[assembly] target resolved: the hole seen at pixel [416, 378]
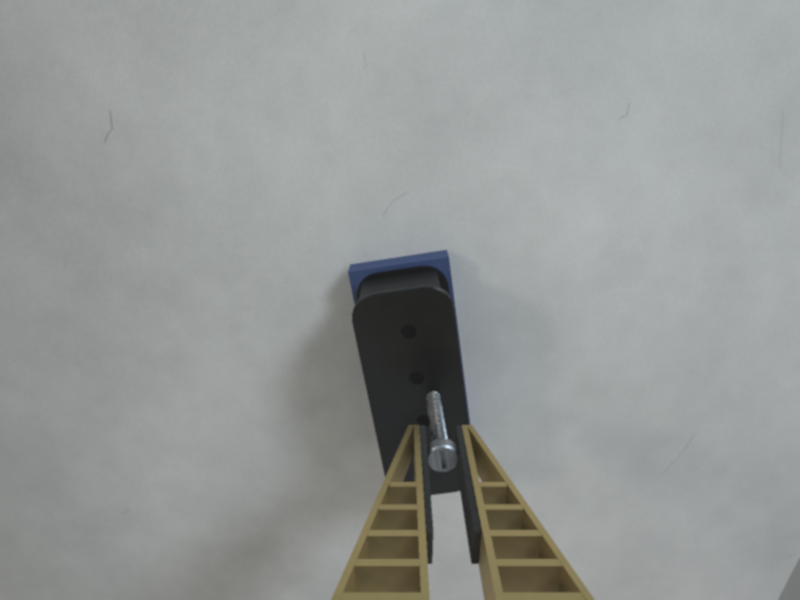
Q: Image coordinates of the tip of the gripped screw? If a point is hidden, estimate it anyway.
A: (433, 397)

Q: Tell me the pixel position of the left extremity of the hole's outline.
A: (408, 378)

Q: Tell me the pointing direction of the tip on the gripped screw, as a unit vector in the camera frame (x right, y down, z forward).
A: [-0.02, -0.37, 0.93]

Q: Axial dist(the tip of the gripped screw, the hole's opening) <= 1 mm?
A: yes

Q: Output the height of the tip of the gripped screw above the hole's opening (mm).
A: 0.2 mm

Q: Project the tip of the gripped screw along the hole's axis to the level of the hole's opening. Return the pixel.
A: (433, 396)

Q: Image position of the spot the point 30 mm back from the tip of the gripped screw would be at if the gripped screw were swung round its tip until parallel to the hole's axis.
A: (439, 453)

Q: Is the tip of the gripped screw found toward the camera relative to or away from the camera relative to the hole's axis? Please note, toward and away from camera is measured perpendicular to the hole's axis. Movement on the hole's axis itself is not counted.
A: away

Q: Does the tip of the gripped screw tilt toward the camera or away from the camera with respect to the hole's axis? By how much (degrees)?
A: 0 deg

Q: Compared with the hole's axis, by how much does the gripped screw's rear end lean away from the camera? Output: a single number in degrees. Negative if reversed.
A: 0

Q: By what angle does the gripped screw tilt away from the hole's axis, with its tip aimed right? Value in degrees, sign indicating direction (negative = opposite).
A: -1

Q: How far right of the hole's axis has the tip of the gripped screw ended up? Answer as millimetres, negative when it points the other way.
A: +5.3

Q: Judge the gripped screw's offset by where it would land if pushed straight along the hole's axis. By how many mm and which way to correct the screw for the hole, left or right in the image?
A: 5.3 mm left

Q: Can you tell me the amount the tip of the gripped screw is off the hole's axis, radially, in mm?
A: 9.6 mm
